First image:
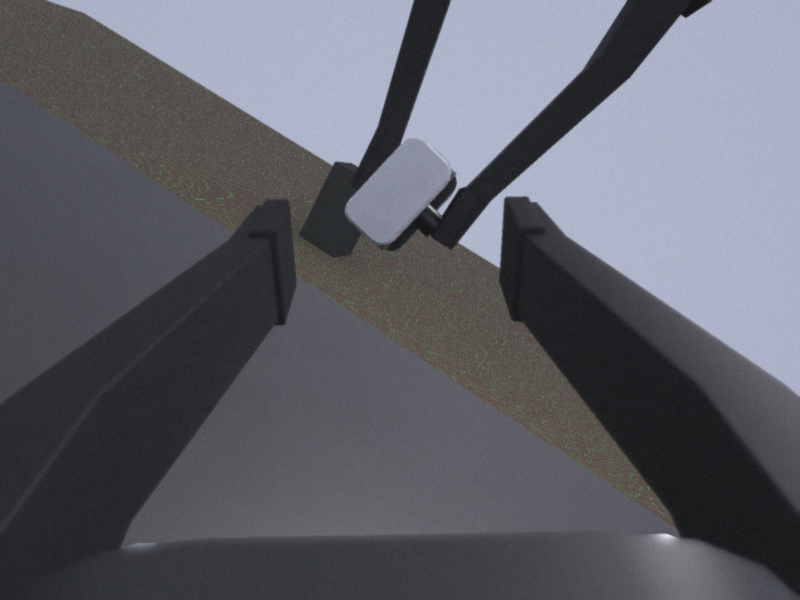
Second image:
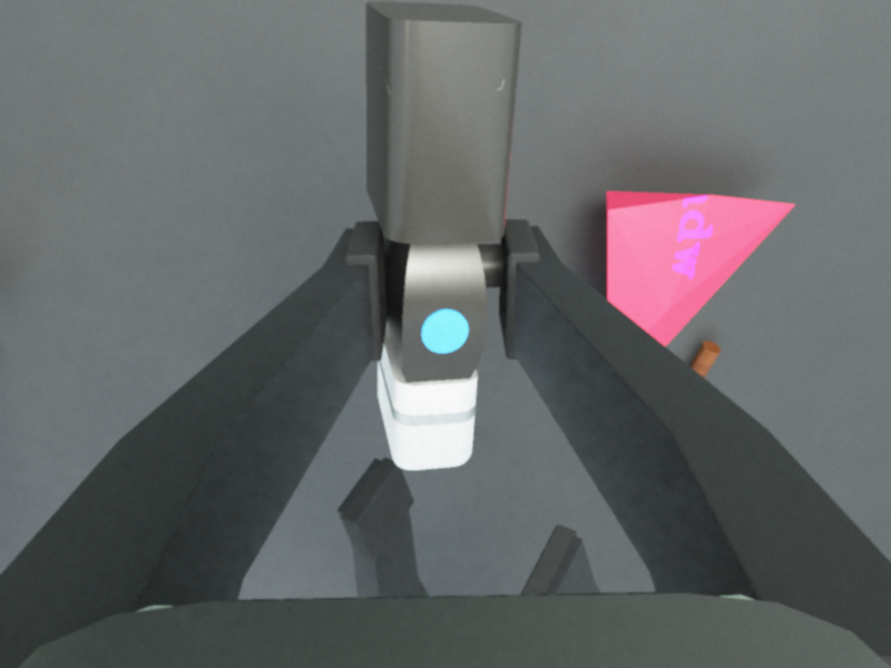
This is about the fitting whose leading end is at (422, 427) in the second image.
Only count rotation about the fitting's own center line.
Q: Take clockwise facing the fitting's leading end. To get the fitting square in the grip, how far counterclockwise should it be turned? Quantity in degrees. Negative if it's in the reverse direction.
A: +11
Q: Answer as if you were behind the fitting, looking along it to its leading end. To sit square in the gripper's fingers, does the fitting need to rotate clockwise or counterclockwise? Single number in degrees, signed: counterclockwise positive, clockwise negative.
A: -11
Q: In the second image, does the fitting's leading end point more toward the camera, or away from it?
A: away
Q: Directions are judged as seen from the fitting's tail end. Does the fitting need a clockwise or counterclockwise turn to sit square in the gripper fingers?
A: clockwise
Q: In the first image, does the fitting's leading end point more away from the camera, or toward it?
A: toward
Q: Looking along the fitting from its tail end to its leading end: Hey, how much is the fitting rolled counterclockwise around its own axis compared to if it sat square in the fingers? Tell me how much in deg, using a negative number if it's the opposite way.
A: +11
